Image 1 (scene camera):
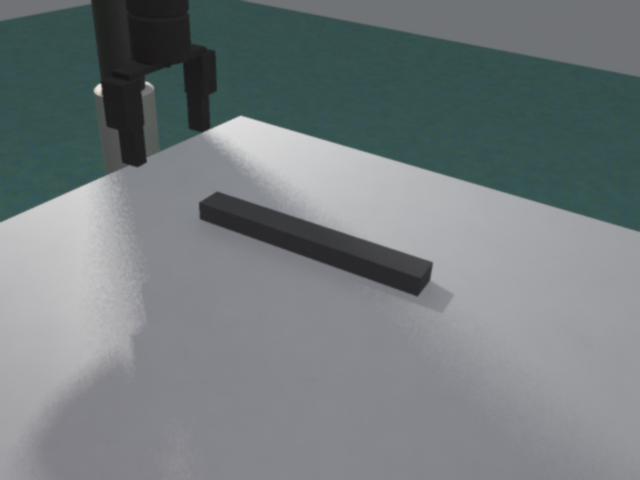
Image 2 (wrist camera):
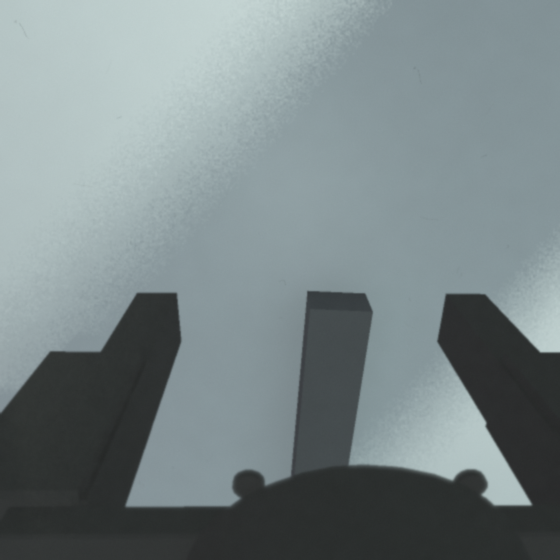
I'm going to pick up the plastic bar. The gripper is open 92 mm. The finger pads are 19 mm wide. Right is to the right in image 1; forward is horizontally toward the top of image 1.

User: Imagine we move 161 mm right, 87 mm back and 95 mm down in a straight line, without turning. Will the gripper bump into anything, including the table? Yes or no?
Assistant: Yes
